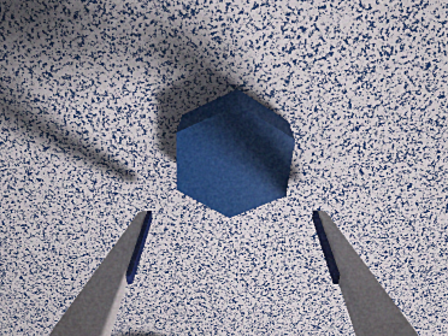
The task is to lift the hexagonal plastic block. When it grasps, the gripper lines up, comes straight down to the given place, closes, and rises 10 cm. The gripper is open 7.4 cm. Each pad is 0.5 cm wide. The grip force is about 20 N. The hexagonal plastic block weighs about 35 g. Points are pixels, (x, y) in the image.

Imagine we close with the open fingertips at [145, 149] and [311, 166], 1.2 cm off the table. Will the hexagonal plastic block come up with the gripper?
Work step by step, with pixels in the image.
Way in: clear.
The fingers overlap it by 0.7 cm from their tips.
Width at the pads: 4.8 cm
Once gripped, the pads press on it head-on.
Weight: about 35 g
Center of mass: [233, 154], 0.0 cm horizontally from the middle of where it's gripped
The pads can hold that.
Answer: Yes.
